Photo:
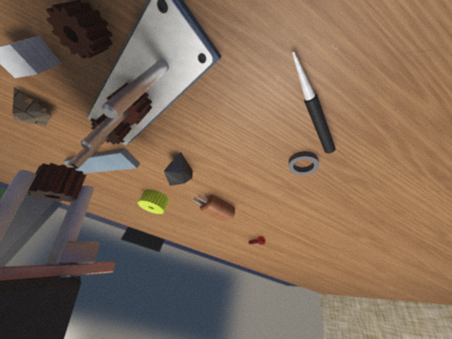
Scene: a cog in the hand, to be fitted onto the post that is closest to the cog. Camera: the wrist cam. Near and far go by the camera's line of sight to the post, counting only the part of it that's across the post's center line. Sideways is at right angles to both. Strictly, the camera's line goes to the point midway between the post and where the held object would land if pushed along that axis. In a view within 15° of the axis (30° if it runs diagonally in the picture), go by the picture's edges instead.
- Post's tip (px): (71, 167)
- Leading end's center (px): (64, 171)
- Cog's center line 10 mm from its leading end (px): (57, 185)
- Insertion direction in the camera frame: [0.21, -0.76, 0.62]
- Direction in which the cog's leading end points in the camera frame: [-0.02, -0.89, 0.45]
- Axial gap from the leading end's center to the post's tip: 0.51 cm
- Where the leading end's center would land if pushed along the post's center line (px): (70, 165)
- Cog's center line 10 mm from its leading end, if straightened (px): (51, 183)
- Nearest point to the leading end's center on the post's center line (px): (65, 172)
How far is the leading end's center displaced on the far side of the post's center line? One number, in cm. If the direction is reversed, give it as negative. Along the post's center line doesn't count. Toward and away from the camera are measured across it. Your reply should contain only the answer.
-0.11
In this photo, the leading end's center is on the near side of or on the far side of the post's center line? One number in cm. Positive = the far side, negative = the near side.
-0.11
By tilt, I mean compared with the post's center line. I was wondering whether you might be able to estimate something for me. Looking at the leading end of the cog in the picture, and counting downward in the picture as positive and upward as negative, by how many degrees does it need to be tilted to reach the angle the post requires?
+18°
